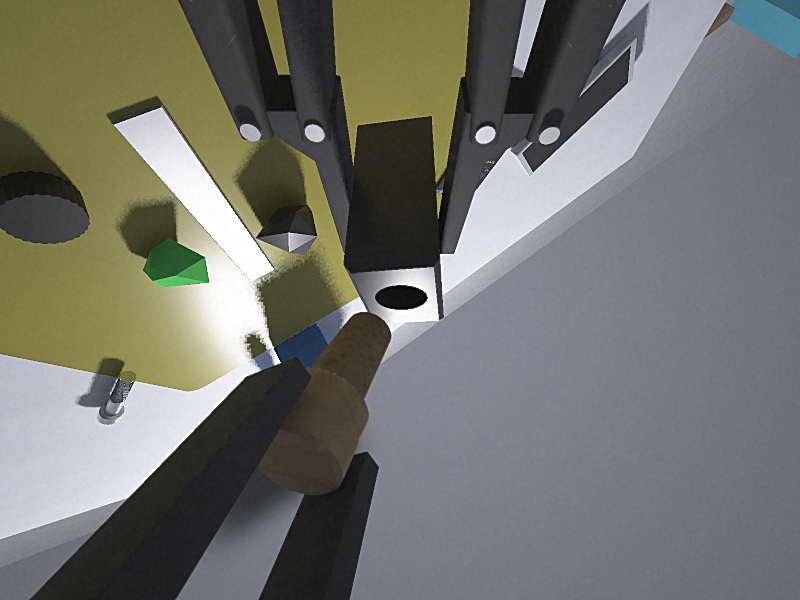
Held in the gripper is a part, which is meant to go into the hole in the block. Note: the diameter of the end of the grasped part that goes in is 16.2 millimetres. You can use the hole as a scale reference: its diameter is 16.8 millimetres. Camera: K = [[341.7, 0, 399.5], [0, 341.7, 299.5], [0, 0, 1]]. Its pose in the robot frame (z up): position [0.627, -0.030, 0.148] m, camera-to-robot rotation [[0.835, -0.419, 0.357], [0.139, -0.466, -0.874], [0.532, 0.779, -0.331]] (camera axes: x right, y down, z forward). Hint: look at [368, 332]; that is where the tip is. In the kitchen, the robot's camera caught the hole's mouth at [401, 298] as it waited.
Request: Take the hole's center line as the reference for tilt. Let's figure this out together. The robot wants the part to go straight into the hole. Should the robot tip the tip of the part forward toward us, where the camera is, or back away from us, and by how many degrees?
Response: Forward toward us, 30 degrees.

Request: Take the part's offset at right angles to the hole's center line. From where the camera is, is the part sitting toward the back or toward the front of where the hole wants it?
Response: back

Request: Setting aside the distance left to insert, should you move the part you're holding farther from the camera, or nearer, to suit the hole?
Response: Nearer

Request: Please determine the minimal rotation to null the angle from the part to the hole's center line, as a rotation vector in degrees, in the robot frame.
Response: [23, 20, 15]

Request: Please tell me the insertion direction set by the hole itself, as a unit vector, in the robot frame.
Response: [0.54, 0.00, -0.84]

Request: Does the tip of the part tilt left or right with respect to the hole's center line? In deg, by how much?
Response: right, 17°

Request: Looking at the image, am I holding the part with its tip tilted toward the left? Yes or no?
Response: No

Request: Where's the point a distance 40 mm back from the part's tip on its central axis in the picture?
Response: [305, 435]

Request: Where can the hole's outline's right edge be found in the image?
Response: [427, 299]

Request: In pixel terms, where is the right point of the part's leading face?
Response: [391, 336]

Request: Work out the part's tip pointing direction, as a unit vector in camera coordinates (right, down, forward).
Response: [0.27, -0.49, 0.83]

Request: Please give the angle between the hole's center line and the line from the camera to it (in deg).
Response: 62°

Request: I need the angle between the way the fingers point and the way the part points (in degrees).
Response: 7°

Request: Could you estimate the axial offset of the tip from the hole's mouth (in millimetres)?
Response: 10 mm

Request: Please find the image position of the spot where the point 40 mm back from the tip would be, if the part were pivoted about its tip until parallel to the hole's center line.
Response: [361, 474]

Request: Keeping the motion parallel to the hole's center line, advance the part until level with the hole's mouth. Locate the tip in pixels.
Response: [370, 304]
